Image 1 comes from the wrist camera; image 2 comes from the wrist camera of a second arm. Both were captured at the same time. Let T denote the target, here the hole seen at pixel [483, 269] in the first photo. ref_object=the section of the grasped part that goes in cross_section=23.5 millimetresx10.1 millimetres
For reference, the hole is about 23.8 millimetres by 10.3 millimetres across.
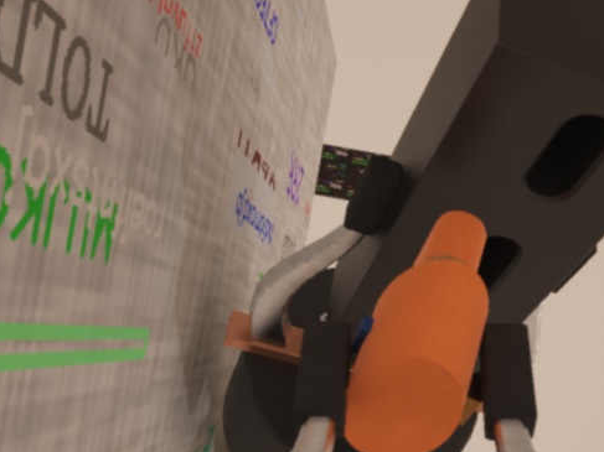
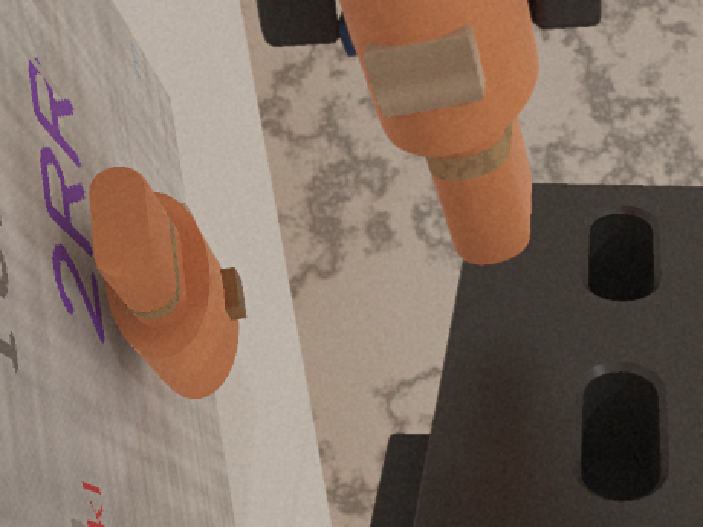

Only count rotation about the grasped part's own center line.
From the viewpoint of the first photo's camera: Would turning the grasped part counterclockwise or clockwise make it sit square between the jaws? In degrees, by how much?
counterclockwise, 19°
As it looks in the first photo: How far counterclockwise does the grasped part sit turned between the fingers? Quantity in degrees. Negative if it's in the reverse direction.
-19
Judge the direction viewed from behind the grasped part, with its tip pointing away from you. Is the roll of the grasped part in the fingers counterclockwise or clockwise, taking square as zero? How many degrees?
clockwise, 19°
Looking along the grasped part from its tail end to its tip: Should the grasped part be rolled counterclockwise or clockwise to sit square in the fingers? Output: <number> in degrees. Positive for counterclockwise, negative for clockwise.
+19
